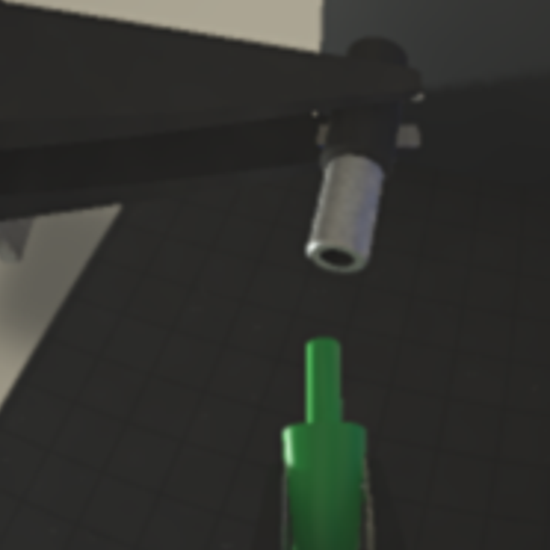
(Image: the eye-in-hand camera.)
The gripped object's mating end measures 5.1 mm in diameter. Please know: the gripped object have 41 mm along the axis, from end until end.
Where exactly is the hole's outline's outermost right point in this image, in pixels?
[355, 261]
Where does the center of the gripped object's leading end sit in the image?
[323, 344]
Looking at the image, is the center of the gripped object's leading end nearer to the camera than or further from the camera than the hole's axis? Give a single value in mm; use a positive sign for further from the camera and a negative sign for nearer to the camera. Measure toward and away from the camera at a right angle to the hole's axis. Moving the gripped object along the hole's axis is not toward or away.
13.6
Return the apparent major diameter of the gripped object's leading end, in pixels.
31 px
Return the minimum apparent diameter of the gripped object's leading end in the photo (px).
12 px
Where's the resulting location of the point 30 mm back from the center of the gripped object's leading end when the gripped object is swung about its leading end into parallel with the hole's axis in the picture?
[282, 521]
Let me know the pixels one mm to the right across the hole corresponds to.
6.6
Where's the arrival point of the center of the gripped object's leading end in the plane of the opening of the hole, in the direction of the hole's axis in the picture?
[334, 295]
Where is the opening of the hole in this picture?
[337, 258]
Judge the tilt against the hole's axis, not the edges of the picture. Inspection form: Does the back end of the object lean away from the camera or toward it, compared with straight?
The back end leans 3.4° toward the camera.
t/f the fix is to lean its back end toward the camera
false
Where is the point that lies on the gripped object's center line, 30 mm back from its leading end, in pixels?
[325, 524]
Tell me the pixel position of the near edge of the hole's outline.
[339, 249]
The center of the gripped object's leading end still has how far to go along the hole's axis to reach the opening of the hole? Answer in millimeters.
9.1 mm
